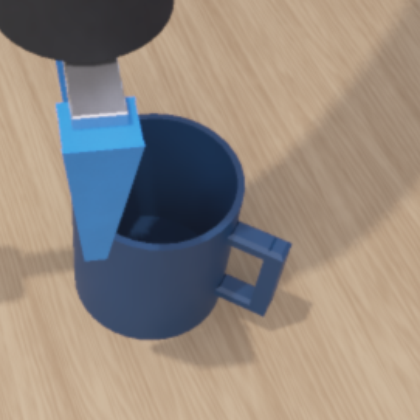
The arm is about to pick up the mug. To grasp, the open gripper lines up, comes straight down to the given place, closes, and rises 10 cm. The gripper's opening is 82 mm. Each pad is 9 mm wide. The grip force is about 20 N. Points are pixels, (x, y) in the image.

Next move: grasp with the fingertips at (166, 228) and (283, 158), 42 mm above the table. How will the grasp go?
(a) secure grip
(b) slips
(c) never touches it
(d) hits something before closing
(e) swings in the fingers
a
